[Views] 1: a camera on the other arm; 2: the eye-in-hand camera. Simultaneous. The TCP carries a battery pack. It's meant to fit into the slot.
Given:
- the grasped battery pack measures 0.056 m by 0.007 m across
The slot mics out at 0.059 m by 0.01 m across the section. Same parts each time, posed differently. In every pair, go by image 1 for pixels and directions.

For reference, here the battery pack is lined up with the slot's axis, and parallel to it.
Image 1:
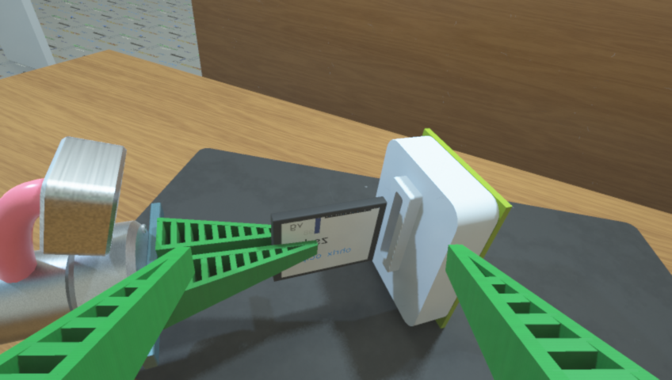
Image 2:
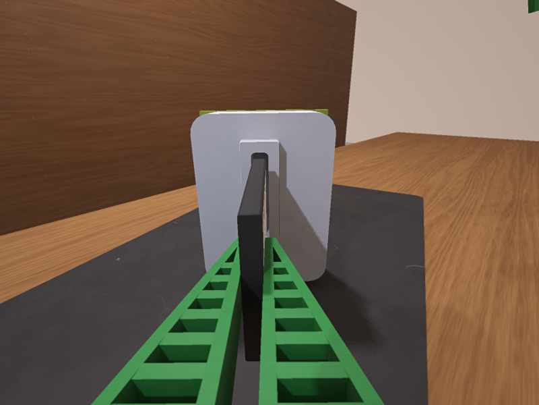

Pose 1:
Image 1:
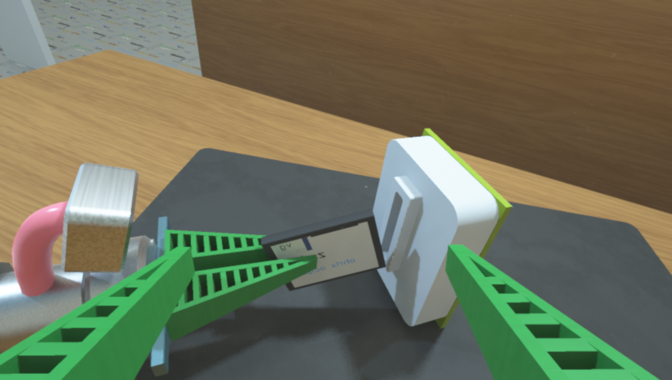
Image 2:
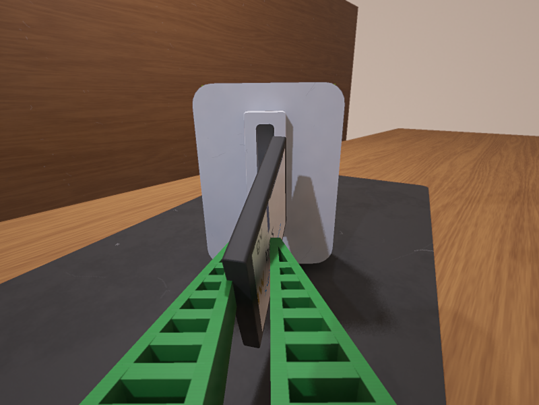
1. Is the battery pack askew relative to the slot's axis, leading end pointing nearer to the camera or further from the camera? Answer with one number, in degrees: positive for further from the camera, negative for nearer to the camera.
-22
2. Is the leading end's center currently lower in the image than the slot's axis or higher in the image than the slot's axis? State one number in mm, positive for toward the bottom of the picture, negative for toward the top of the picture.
6.5
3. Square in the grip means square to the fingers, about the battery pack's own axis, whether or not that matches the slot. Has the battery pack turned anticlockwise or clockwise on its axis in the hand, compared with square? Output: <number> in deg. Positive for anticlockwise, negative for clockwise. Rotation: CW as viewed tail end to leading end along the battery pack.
2
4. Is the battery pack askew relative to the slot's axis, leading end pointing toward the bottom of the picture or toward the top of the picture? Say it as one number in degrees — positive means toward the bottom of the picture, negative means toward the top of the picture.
-3
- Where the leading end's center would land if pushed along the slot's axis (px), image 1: [395, 236]

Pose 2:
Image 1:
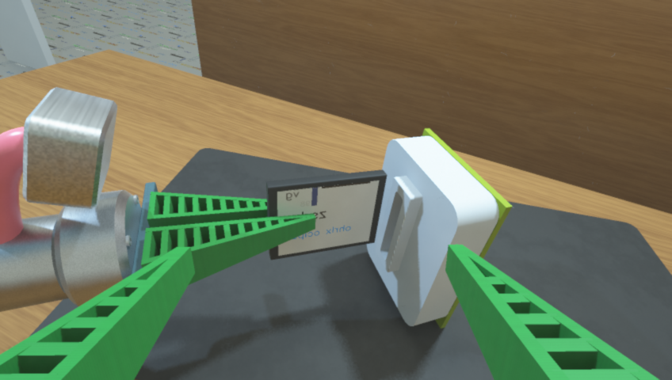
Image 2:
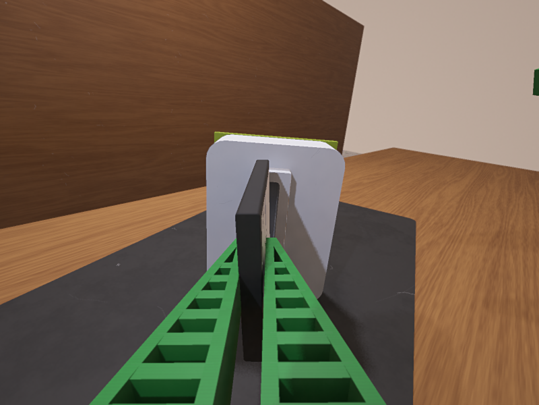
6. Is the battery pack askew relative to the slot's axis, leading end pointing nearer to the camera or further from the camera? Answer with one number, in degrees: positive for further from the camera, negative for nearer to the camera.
-1
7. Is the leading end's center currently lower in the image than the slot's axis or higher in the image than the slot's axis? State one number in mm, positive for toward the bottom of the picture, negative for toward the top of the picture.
-14.2
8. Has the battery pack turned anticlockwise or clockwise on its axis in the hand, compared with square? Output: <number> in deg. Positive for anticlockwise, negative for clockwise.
0
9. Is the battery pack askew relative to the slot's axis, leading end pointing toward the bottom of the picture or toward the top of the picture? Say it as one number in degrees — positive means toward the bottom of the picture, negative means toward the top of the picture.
2
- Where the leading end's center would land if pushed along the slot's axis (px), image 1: [393, 205]

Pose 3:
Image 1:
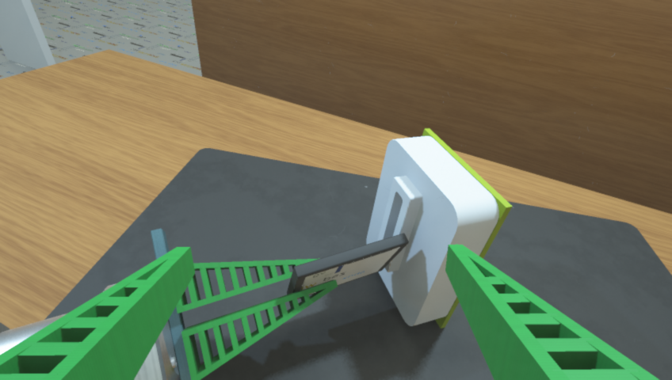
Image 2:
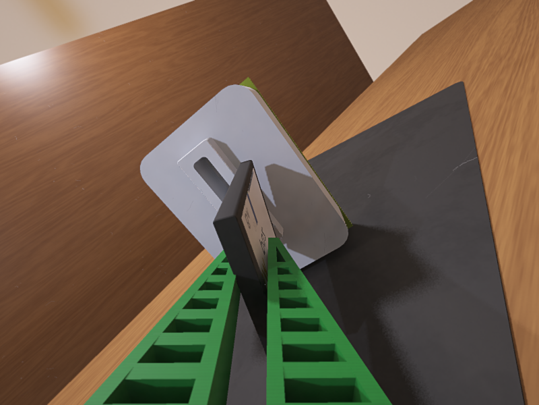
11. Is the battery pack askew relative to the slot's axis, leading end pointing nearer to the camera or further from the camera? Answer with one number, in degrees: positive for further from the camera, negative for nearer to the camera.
1
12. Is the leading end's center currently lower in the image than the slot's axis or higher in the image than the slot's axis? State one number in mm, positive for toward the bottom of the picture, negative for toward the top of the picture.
17.3
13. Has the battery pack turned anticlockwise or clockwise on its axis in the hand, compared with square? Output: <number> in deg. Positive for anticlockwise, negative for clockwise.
16
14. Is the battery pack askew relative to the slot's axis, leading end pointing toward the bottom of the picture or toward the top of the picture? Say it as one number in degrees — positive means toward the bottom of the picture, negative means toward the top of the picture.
-5
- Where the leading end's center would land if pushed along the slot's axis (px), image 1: [394, 252]
